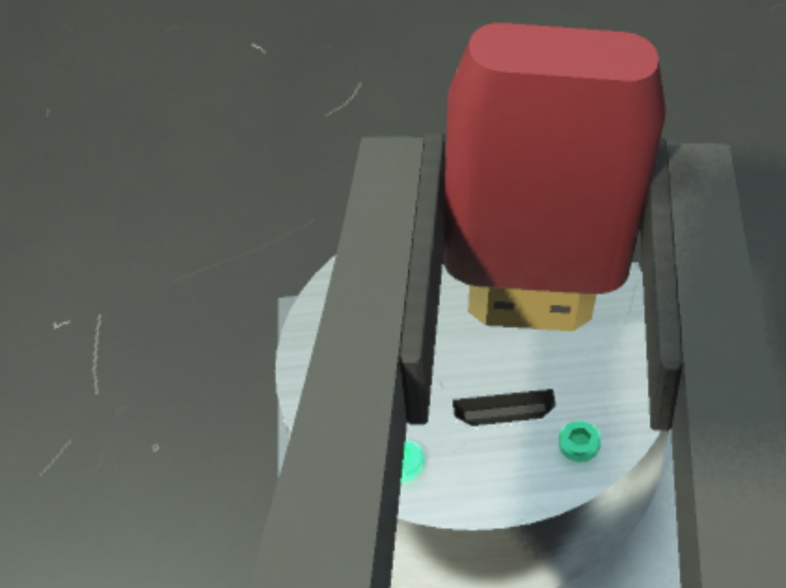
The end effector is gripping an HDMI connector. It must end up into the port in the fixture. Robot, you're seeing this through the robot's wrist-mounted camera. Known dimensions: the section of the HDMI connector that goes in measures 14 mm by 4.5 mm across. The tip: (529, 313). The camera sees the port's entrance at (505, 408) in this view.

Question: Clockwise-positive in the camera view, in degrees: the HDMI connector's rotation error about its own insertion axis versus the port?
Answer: 9°
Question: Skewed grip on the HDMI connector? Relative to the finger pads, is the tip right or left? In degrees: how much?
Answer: Left, 4°
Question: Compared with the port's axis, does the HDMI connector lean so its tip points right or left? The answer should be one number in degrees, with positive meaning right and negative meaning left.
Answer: -4
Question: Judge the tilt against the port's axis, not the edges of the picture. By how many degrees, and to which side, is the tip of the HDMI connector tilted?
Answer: 4° to the left
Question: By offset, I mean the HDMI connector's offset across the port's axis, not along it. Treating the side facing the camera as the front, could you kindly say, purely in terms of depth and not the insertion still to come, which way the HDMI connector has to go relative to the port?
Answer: Toward the back
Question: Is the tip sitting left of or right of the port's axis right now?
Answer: Right
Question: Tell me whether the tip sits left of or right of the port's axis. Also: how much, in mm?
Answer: Right, 3.1 mm
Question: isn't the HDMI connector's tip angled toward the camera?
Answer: no
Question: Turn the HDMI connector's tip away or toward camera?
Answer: toward
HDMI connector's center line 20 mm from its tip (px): (545, 196)
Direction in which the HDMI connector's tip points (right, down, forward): [-0.07, 0.62, 0.78]
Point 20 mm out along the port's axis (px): (503, 318)
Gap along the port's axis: 33.5 mm
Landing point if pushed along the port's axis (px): (527, 470)
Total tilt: 5°
